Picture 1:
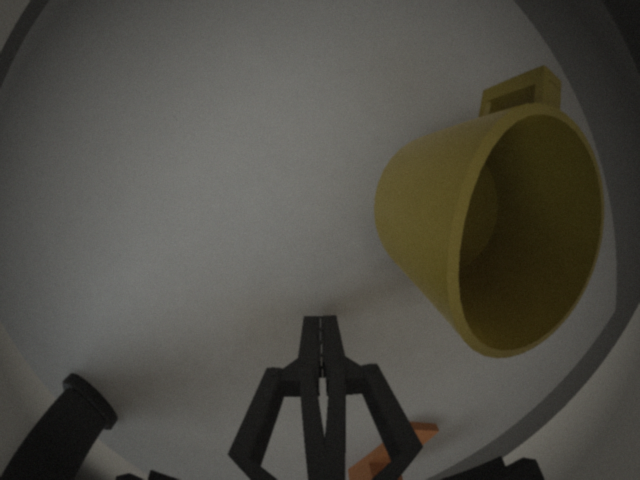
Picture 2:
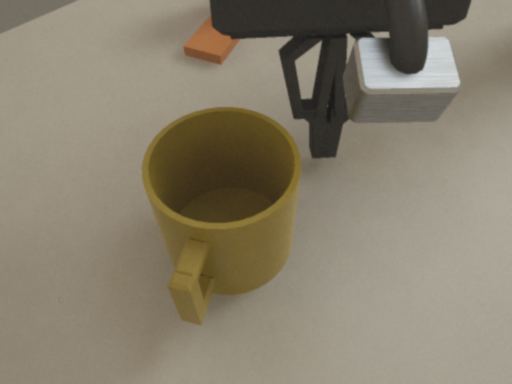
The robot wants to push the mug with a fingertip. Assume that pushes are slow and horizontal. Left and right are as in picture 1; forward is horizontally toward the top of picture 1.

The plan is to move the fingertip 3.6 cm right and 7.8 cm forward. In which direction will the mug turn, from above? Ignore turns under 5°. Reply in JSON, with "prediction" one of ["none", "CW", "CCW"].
{"prediction": "CW"}

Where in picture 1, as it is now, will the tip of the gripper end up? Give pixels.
[390, 189]

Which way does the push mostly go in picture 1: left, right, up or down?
up

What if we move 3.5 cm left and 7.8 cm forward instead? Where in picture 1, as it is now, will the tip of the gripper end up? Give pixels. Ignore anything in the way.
[251, 189]
